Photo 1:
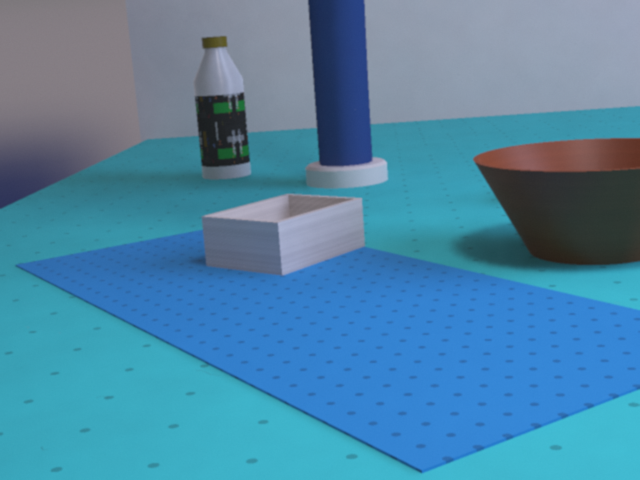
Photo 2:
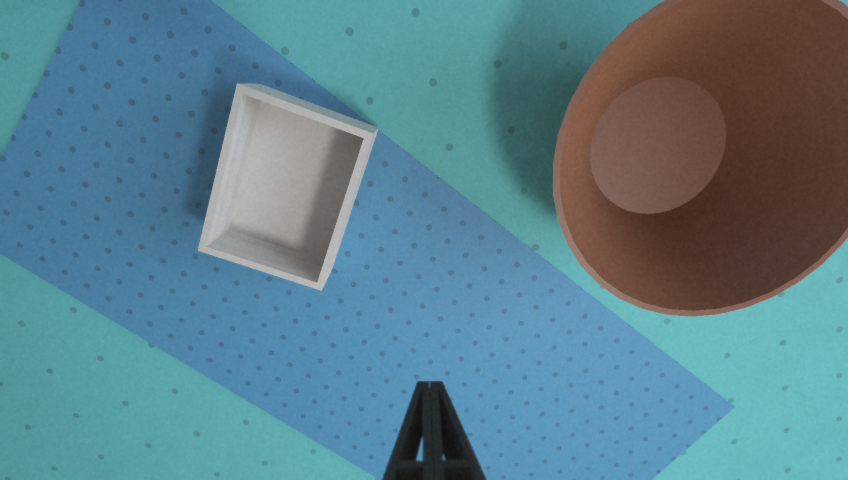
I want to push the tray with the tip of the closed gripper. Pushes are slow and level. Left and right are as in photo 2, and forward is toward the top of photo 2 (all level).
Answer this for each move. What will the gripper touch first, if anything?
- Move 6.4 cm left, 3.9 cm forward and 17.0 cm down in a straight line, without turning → Nothing
